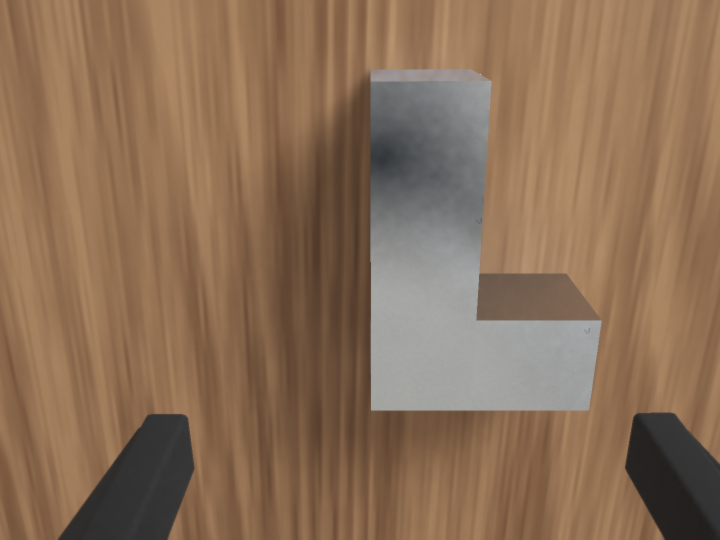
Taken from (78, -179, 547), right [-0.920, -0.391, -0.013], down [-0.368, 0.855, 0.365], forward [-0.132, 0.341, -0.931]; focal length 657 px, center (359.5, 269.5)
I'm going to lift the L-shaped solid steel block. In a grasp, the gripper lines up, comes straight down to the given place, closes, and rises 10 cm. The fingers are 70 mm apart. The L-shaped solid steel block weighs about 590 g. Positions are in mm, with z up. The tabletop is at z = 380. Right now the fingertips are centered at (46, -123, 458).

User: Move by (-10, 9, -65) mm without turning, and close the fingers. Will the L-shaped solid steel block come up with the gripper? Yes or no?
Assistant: No
